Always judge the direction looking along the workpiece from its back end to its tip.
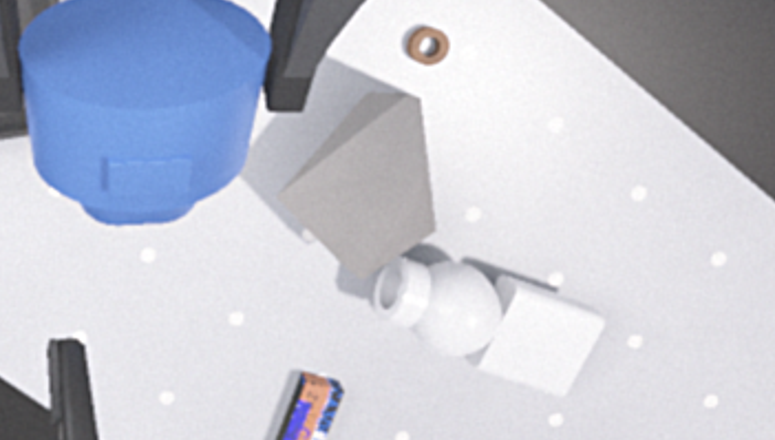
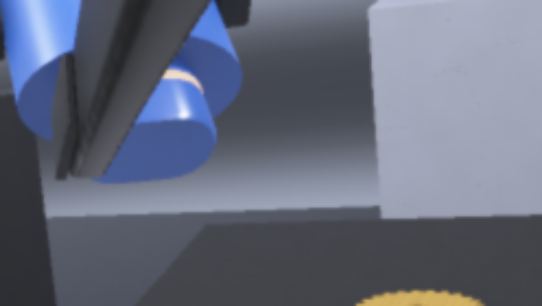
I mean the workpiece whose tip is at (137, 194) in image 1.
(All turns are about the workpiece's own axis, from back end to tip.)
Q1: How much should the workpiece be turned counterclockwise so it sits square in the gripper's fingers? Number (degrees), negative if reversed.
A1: -4

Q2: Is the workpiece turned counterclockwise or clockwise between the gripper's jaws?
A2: Counterclockwise

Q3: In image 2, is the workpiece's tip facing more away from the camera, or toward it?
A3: Toward
